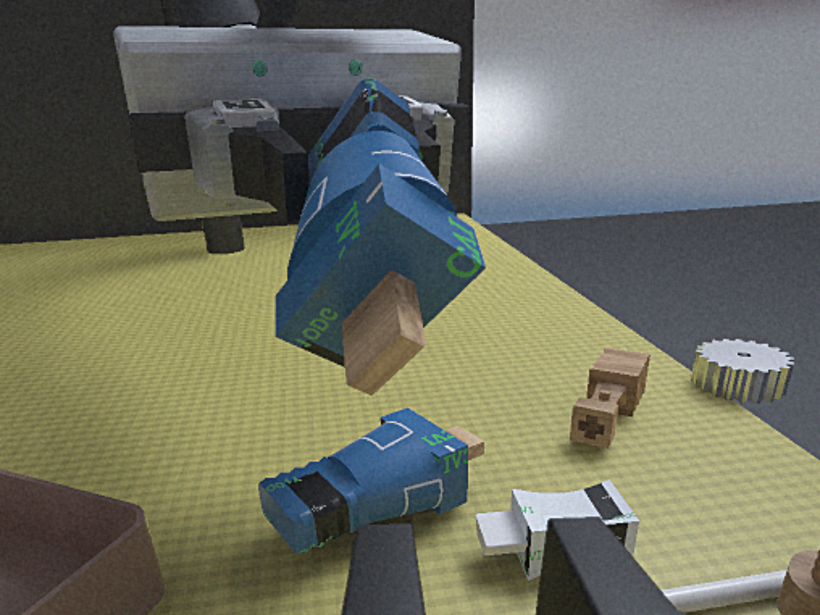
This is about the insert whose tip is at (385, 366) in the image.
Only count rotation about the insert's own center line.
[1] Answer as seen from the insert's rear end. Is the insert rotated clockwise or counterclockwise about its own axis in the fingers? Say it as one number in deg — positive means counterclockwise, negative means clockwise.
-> 31
